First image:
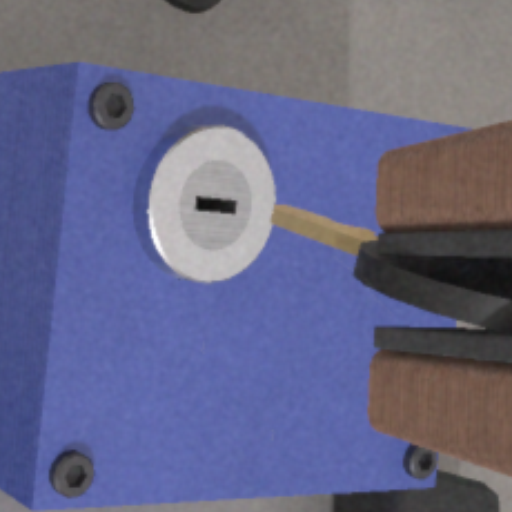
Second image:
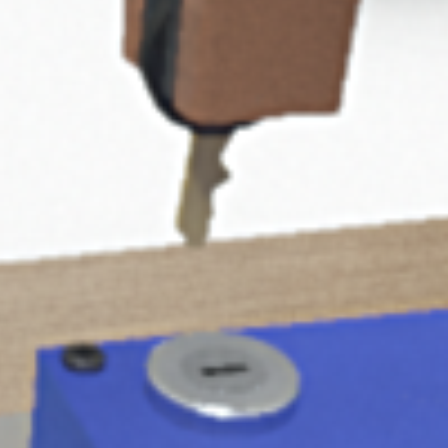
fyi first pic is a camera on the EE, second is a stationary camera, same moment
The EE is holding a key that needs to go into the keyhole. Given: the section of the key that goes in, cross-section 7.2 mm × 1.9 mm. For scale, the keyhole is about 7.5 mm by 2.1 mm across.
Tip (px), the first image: (279,212)
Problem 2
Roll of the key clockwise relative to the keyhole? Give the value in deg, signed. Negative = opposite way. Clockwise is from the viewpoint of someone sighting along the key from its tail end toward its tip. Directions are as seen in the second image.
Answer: -1
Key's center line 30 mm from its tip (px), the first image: (474,282)
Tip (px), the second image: (194,244)
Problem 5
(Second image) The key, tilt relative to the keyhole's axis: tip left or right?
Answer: Left
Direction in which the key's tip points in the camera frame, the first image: [-0.40, -0.28, 0.87]
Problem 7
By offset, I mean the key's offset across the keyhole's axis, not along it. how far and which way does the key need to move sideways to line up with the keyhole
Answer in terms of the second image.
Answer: 7 mm right
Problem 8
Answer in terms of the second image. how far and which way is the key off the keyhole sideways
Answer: 7 mm left
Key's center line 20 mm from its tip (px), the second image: (217,126)
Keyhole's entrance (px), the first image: (216,205)
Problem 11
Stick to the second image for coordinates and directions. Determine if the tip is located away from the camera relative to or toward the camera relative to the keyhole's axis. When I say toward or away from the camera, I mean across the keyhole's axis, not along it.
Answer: Toward
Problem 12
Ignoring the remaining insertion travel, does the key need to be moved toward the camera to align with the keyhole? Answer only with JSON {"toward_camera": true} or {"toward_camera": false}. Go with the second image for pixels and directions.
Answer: {"toward_camera": false}
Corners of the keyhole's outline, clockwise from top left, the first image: (196,195), (236,200), (235,214), (194,210)
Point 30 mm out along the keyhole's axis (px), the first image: (372,219)
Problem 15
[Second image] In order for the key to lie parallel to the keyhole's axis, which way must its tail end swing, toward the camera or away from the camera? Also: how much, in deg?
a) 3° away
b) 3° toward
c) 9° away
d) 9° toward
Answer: c
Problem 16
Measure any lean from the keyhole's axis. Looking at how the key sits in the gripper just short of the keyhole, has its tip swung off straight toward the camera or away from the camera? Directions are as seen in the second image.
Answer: Its tip has swung 9° away from the camera.
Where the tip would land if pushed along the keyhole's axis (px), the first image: (174,202)
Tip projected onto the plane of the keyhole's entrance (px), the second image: (178,375)
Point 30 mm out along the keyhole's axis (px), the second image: (249,189)
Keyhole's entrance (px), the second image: (224,370)
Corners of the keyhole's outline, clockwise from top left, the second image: (198,369), (244,364), (250,371), (203,376)
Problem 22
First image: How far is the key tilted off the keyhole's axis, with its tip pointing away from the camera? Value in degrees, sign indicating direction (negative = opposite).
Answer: 1
